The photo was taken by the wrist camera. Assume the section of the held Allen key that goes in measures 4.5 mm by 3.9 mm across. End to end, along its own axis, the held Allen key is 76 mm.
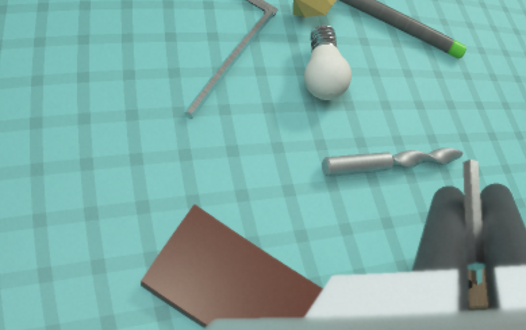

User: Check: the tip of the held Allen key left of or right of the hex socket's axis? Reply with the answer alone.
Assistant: Right

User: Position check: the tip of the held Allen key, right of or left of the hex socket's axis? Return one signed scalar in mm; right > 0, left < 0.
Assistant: +4

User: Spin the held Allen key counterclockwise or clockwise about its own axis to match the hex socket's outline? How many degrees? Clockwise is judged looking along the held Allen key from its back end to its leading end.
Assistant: Unclear from this view: somewhere between 8° clockwise and 22° counterclockwise. A closer look or another angle would help.

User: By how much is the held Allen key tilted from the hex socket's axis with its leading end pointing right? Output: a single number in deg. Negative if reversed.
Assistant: 0

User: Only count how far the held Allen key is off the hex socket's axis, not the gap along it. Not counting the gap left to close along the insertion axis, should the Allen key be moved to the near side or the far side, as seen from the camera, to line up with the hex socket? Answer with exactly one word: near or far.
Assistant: far

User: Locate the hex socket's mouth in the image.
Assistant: (467, 284)

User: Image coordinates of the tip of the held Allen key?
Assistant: (476, 279)

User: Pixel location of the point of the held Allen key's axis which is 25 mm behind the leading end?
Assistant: (475, 252)

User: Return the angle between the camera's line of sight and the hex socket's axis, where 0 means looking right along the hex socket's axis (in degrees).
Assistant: 21

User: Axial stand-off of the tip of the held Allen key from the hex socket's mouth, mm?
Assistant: 9 mm

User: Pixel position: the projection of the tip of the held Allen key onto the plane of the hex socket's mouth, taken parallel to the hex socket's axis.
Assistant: (477, 288)

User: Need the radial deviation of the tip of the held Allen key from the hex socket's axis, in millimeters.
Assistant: 4

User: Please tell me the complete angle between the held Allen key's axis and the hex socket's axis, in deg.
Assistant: 0
